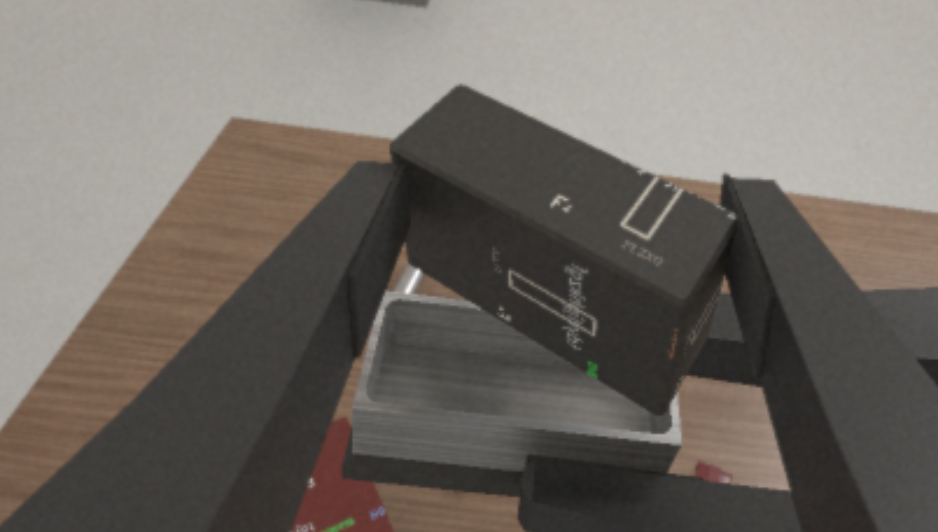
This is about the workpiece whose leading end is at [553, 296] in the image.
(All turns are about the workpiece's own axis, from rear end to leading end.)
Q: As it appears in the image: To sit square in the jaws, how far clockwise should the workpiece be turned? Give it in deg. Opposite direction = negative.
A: -30.7
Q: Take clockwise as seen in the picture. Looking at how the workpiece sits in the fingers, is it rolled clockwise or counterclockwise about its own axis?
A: Clockwise
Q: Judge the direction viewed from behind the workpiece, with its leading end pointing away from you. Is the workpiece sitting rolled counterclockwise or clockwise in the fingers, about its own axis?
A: Clockwise
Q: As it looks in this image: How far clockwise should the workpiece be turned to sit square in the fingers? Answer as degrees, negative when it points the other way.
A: -30.7
